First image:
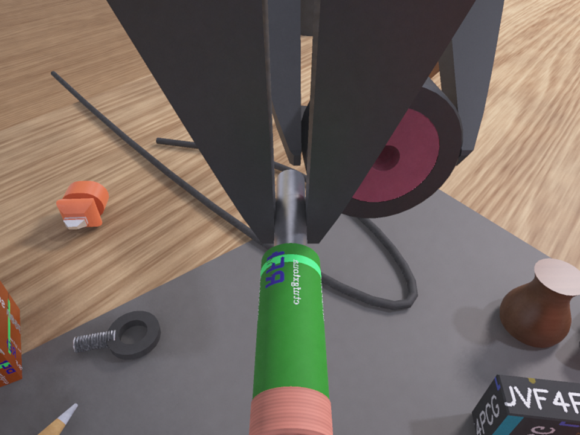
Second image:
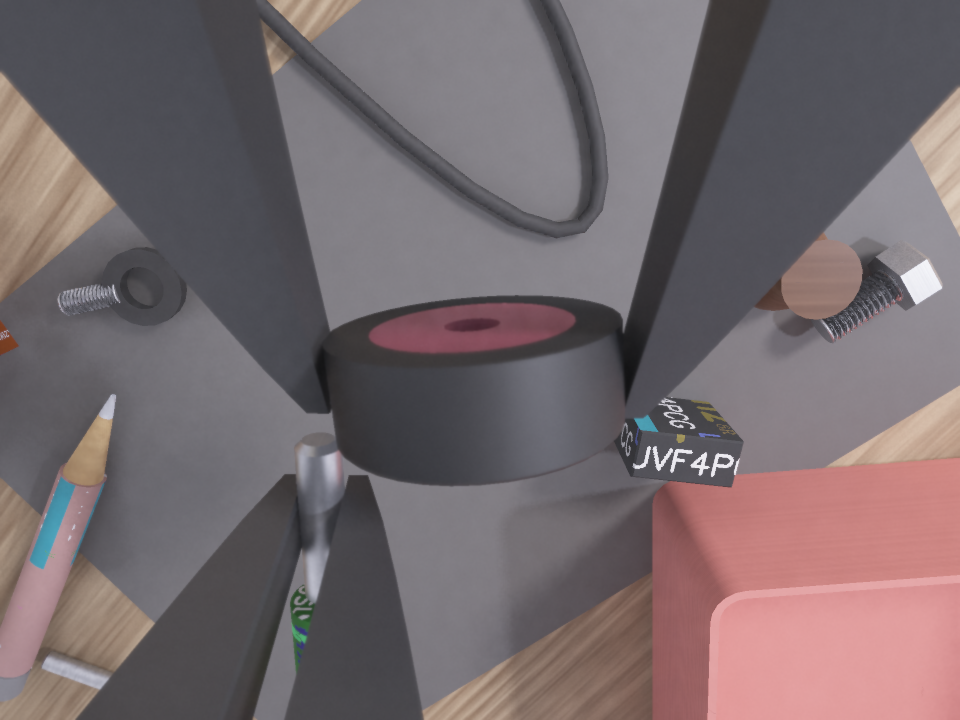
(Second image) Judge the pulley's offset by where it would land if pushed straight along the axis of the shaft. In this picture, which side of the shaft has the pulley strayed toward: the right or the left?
It has strayed toward the right.
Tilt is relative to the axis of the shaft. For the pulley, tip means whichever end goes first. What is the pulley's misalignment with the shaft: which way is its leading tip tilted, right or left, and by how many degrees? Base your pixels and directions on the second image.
Right, 5 degrees
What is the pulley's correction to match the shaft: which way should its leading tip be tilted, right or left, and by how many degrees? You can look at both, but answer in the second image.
Left, 5 degrees
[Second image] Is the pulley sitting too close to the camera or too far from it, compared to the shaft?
Too close
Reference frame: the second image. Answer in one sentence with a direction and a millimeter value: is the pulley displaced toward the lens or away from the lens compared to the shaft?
It is displaced 7.4 mm toward the lens.
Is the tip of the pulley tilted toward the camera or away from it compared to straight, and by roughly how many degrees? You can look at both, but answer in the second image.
Toward the camera, 4°
